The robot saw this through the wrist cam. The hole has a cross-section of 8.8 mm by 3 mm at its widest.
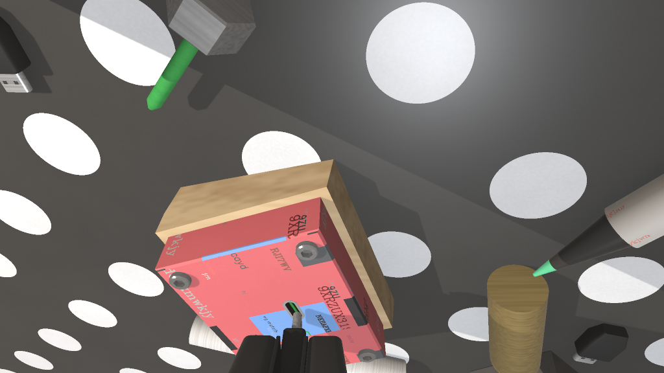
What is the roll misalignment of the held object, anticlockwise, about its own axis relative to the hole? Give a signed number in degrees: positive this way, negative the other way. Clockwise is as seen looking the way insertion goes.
-19
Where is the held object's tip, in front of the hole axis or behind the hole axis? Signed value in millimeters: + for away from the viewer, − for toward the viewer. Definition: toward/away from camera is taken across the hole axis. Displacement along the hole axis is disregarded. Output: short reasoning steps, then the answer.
Tip at (297, 319), hole at (293, 310)
Gap along the axis ≈ 2.3 mm
Pushed straight in, it lands at (298, 312)
Its miss has a component of 2.3 px away from the viewer
Scale that way ≈ 1.87 px/mm
Offset = 2.3 / 1.87 = 1.2 mm
So: 1.2
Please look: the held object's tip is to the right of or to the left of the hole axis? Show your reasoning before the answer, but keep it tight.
Tip at (297, 319), hole at (293, 310)
Gap along the axis ≈ 2.3 mm
Pushed straight in, it lands at (298, 312)
Its miss has a component of 4.9 px to the right
Scale that way ≈ 3.19 px/mm
Offset = 4.9 / 3.19 = 1.5 mm
So: right
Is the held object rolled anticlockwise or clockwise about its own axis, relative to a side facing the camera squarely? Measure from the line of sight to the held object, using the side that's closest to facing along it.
anticlockwise
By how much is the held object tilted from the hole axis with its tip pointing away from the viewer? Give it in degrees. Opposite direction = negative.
0
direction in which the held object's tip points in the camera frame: [0.03, -0.63, 0.78]
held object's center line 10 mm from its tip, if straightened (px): (295, 348)
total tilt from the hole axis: 1°
